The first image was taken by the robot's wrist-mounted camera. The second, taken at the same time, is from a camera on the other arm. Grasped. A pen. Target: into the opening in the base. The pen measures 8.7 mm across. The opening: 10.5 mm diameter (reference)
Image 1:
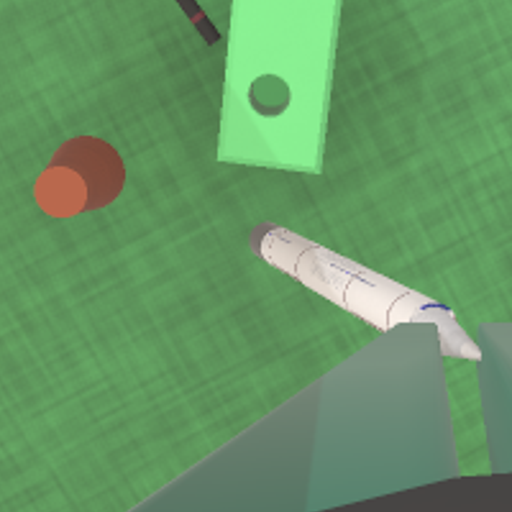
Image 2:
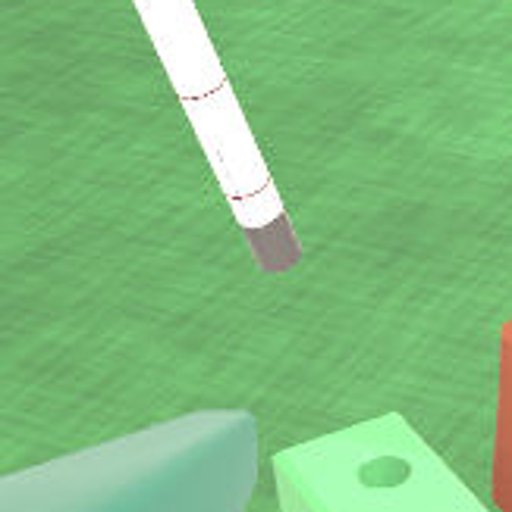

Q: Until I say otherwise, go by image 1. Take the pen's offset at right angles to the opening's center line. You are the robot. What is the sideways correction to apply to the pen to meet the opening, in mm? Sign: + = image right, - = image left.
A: +2 mm
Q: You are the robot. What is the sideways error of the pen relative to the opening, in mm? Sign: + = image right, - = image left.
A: -2 mm
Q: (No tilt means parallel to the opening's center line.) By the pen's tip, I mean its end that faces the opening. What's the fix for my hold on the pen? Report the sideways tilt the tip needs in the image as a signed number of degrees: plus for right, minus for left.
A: 15°
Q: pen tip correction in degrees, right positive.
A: 15
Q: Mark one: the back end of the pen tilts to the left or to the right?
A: right
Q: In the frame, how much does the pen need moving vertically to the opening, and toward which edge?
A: 31 mm, toward the top edge
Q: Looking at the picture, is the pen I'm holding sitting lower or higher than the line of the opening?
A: lower
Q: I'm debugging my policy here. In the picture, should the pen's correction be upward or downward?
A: Upward
